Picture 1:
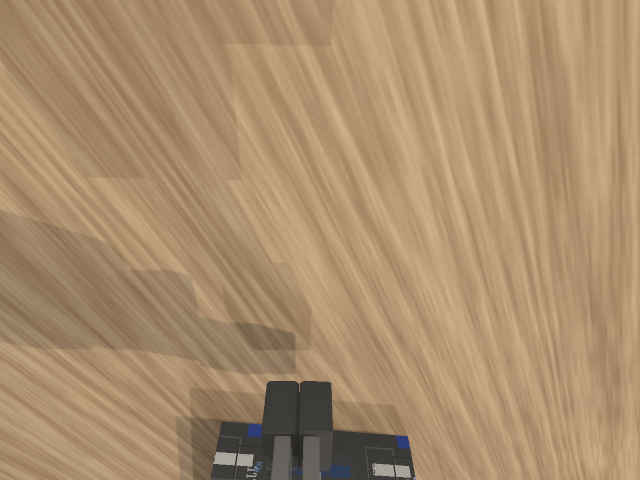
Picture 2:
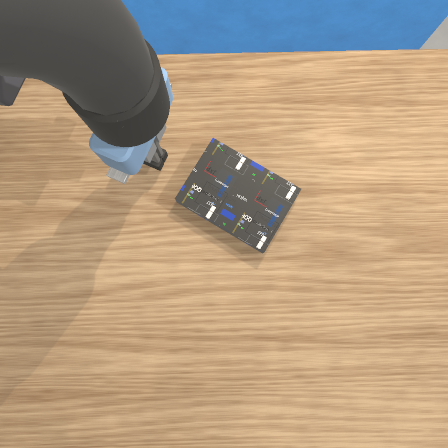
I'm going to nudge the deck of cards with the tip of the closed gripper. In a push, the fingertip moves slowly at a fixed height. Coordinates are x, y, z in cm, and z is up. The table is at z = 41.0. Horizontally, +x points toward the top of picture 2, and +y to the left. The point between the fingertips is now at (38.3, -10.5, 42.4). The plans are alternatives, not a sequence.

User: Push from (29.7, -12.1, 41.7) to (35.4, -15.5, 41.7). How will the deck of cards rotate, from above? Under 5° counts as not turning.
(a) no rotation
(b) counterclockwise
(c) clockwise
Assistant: c

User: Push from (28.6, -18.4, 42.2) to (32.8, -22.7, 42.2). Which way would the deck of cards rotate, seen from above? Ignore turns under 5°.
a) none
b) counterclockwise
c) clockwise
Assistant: b

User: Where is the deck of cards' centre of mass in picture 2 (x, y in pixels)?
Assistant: (237, 195)

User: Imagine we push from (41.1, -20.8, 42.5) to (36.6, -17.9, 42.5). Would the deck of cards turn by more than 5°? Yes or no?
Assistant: Yes

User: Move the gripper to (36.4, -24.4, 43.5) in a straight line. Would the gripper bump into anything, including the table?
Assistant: Yes

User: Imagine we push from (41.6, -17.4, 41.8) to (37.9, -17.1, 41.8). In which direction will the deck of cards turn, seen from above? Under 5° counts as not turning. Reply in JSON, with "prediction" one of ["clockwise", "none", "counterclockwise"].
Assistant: {"prediction": "counterclockwise"}

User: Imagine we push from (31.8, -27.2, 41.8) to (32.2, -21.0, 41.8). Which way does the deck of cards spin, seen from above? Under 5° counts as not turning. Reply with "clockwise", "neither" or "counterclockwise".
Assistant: clockwise

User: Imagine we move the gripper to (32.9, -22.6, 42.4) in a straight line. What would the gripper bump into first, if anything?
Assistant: The deck of cards

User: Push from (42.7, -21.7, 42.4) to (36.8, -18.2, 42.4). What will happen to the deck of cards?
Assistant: It slides, and turns counterclockwise by about 10° (seen from above).
